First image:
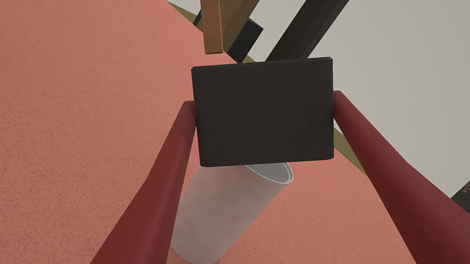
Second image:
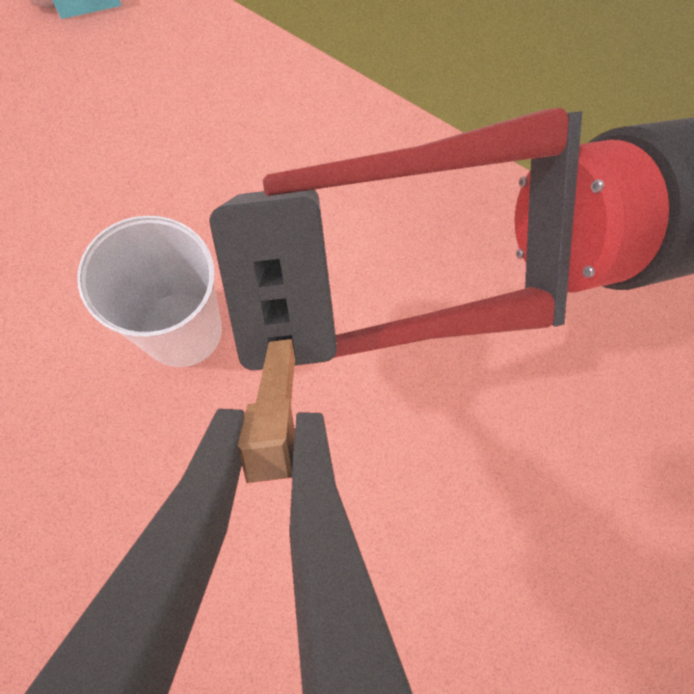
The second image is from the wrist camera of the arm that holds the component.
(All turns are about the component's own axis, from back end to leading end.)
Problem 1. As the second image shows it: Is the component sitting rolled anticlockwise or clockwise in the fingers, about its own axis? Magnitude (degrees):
anticlockwise, 11 deg
